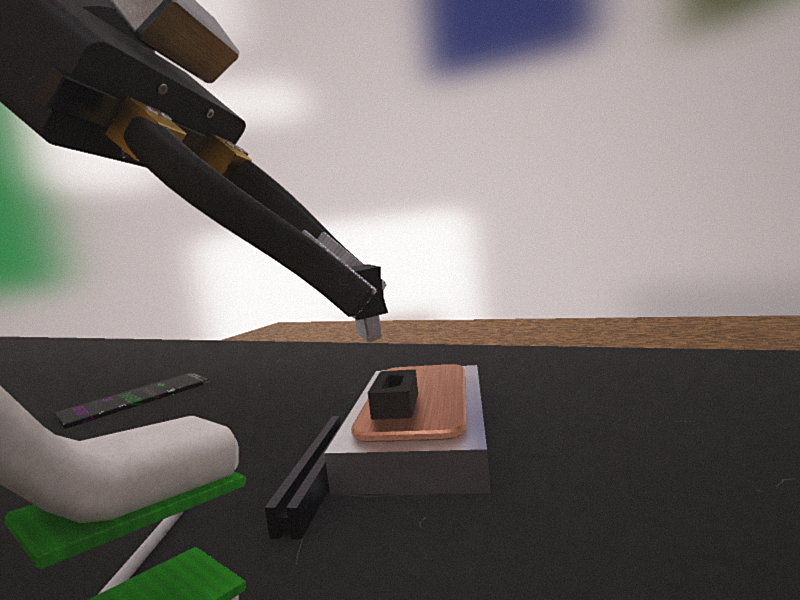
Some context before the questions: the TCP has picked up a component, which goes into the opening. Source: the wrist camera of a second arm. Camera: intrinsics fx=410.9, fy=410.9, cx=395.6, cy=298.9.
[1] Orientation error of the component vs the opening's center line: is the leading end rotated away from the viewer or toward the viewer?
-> Away
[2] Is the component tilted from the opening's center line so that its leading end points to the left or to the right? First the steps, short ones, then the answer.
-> Leading end at (370,336)
30 mm back along its center line: (360,275)
If it were straight, that would be at (363,274)
The difference has a component of 2.8 px to the left
At about 2.14 px/mm, that's 2.8 / 2.14 = 1.3 mm
Its top leans asin(1.3 / 30) = 2° that way, so its leading end points to the right
Final answer: Right
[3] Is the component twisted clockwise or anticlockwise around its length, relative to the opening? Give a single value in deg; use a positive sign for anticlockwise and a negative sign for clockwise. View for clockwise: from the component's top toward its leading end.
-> +29
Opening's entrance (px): (393,380)
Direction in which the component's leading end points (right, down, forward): [0.15, 0.97, 0.20]
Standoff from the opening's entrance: 23.2 mm
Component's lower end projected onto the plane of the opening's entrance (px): (376,382)
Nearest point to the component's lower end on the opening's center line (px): (387,334)
